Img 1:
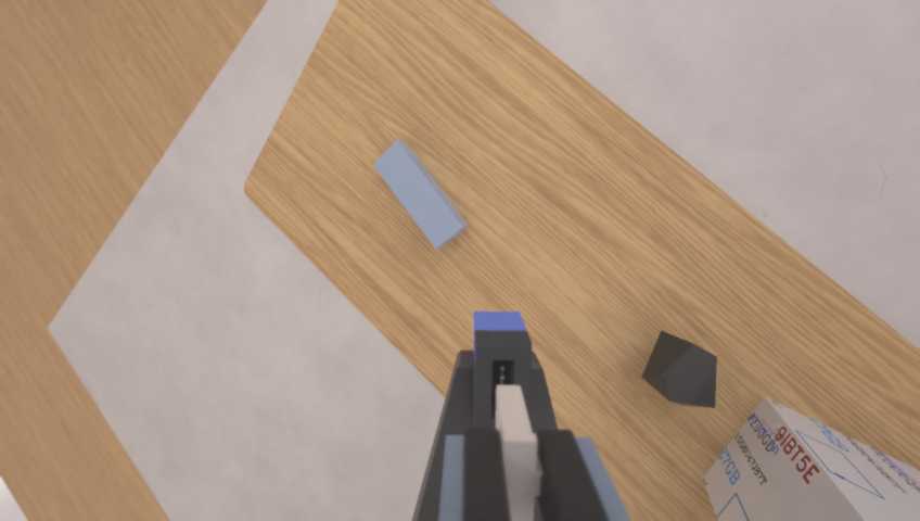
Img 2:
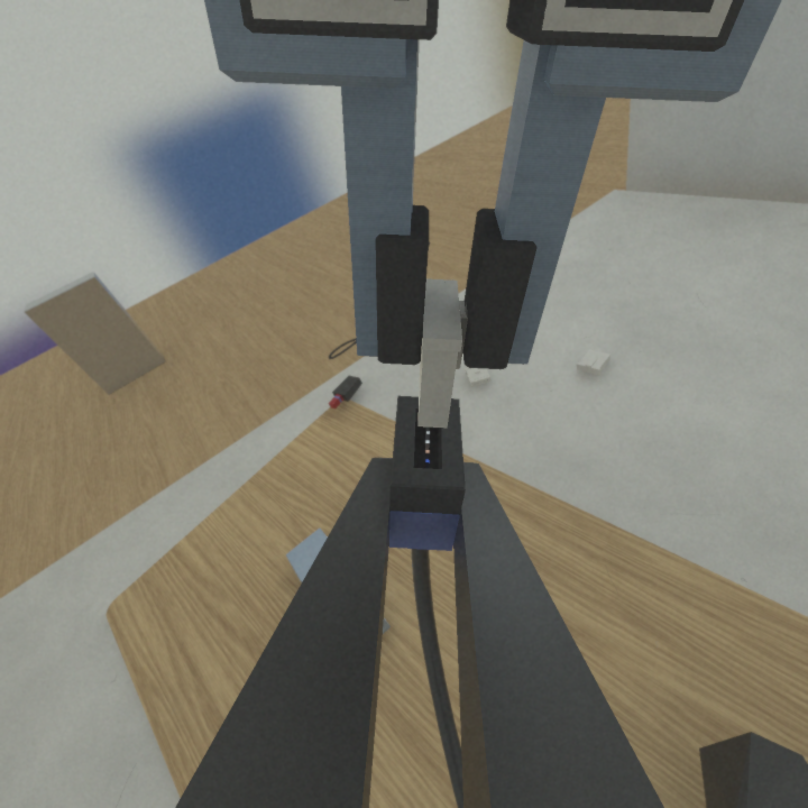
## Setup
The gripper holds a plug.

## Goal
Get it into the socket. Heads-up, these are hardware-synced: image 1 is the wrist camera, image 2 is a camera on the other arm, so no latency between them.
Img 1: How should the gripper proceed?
It's lined up and straight, so guide it straight in.
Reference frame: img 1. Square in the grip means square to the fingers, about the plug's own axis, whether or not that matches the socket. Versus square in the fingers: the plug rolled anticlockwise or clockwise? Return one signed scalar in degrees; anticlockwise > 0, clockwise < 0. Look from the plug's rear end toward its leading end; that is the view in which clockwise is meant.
0
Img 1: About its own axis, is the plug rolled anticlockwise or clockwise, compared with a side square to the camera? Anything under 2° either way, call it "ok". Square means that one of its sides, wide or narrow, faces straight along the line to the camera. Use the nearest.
clockwise
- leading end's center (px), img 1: (507, 417)
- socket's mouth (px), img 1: (502, 390)
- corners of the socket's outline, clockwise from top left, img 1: (492, 360), (514, 360), (512, 418), (491, 418)
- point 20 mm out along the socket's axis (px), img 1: (511, 445)
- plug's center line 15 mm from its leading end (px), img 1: (515, 467)
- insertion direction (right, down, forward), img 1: [0.02, -0.20, 0.98]
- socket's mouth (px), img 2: (428, 436)
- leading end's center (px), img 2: (432, 397)
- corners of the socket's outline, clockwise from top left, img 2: (415, 408), (440, 409), (442, 469), (413, 467)
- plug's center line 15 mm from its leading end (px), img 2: (439, 329)
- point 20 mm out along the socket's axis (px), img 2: (436, 358)
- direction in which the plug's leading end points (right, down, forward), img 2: [-0.03, 0.72, 0.70]
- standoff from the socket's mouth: 11.0 mm
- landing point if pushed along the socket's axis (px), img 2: (428, 436)
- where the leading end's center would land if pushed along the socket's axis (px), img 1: (502, 390)
